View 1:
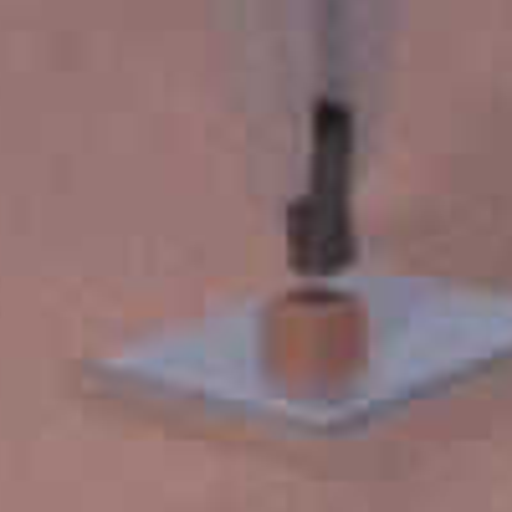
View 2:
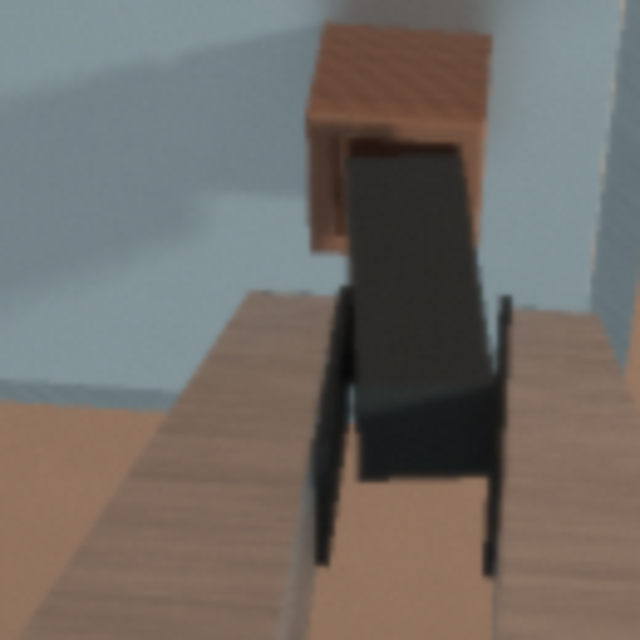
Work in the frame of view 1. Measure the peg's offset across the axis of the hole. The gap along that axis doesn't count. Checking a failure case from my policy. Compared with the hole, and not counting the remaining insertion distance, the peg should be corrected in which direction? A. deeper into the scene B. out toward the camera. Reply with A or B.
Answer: A
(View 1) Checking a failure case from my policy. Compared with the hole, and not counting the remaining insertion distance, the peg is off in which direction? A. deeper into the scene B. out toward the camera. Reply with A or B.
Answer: B
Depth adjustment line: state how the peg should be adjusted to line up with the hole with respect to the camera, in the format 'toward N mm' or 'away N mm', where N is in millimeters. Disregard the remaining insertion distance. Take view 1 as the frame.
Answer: away 3.7 mm
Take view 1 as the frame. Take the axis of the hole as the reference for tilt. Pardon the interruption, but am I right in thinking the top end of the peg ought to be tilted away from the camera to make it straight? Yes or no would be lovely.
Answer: Yes
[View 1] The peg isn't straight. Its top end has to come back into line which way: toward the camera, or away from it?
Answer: away
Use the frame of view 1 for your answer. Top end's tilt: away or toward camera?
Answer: toward
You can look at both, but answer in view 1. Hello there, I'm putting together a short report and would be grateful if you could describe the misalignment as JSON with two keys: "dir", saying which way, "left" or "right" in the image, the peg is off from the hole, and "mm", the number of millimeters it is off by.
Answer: {"dir": "right", "mm": 2.4}
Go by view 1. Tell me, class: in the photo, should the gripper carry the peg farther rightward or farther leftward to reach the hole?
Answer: It should carry it farther leftward.
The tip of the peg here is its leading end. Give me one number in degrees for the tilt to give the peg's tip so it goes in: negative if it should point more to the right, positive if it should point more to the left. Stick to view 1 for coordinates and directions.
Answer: +5°
